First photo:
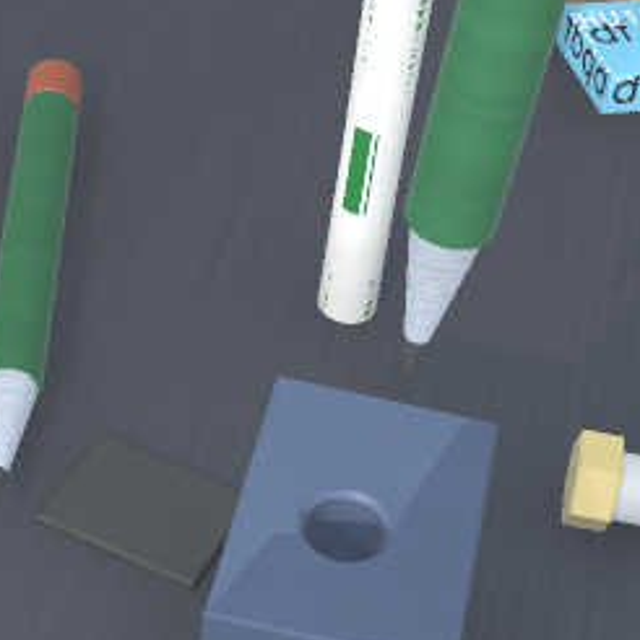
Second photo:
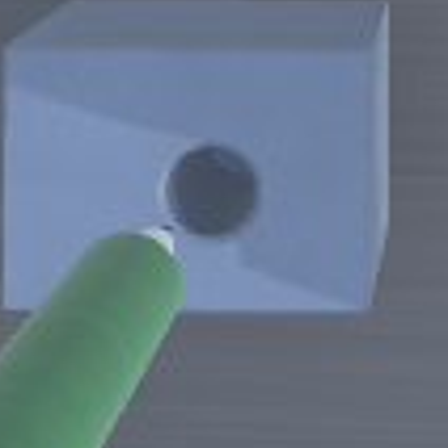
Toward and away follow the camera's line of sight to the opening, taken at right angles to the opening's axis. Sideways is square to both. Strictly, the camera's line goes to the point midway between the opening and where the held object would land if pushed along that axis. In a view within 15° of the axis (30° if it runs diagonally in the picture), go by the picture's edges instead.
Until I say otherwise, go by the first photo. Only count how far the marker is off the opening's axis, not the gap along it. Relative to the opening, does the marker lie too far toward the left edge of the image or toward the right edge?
It lies too far toward the right edge.
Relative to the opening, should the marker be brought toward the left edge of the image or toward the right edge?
It should be brought toward the left edge.
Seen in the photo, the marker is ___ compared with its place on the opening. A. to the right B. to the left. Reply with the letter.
A
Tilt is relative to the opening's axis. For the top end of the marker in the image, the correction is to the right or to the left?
left
